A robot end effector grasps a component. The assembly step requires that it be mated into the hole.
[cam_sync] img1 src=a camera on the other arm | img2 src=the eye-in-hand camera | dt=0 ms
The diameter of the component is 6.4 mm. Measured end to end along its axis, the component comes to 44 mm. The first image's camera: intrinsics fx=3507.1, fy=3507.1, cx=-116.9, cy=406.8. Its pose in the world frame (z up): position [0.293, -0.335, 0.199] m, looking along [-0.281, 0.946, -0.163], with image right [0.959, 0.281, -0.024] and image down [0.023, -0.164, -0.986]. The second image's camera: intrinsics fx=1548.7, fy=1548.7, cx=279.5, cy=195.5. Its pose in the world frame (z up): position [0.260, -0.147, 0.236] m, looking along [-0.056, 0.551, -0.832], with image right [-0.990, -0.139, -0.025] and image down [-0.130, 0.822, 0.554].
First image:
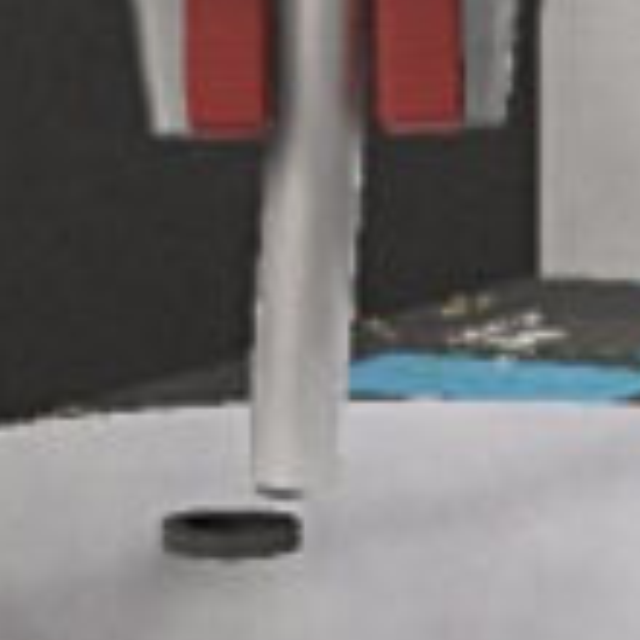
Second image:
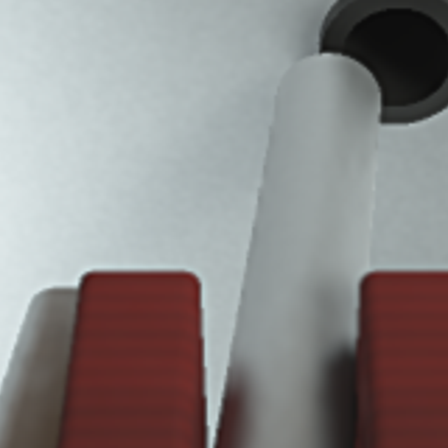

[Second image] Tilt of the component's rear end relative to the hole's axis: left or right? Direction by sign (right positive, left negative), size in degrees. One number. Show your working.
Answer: Tip at x=329, y=91
30 mm back along its center line: x=287, y=428
If it were straight, that would be at x=330, y=419
The difference has a component of 44.4 px left
At about 21.93 px/mm, that's 44.4 / 21.93 = 2.0 mm
Its rear end leans asin(2.0 / 30) = 4° that way, so its tip points right
So: -4

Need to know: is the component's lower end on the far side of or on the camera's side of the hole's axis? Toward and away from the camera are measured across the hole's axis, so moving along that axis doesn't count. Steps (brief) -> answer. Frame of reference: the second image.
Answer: The second image: tip at x=329, y=91, hole at x=396, y=58
The first image: tip at x=292, y=495, hole at x=231, y=521
Let g be the gap along the axis, d the offset away from the second image's camera, and s the offset to the right in the second image
s ≈ -4.2 mm
In the second image it looks 1.7 mm out along the axis: 0.48 g + 0.88 d + 0.04 s = 1.7
In the first image it looks 1.7 mm out along the axis: 0.98 g + 0.2 d = 1.7
Solving: g = 1.5 mm, d = 1.3 mm
So: Far side

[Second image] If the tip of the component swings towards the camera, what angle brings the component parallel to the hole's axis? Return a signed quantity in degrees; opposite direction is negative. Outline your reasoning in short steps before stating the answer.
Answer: If it were straight, the component would be seen about 30° from end-on
It's seen about 31° from end-on
Its rear end leans 31 - 30 = 1° away from the camera, so its tip points towards the camera
So: -1
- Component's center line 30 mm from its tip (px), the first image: x=319, y=57
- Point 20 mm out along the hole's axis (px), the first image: x=228, y=231
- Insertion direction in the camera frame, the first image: [0.02, 0.99, 0.16]
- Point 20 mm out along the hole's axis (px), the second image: x=411, y=246
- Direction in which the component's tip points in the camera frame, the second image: [0.09, -0.57, 0.82]
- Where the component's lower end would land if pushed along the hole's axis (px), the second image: x=329, y=79
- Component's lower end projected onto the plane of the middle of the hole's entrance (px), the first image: x=292, y=517
